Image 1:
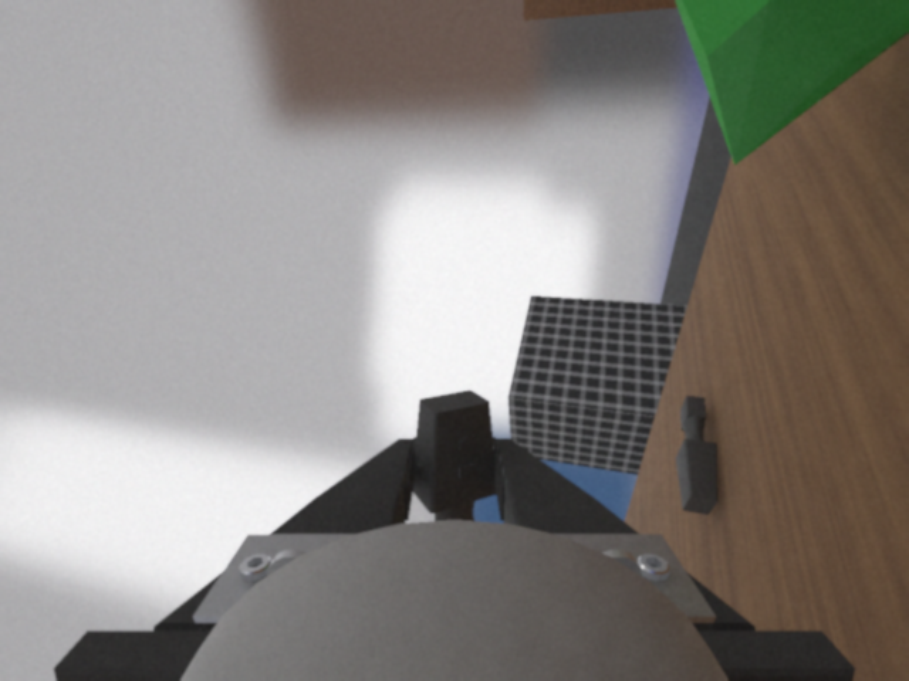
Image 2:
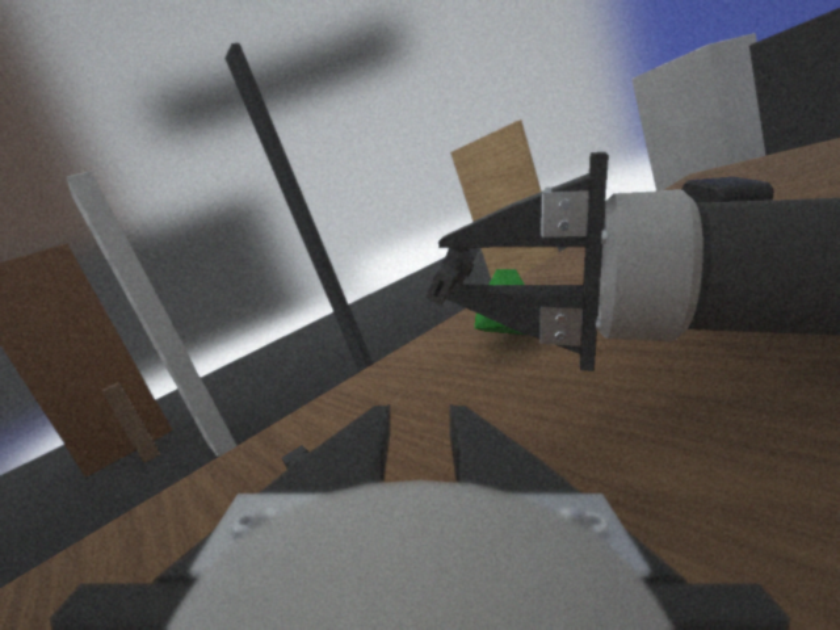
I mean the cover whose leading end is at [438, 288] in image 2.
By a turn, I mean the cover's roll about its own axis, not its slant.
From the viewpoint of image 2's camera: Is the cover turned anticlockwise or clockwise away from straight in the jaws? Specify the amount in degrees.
clockwise, 28°
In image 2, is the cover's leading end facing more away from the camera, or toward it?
toward
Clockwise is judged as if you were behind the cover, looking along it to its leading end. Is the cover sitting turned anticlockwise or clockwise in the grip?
anticlockwise
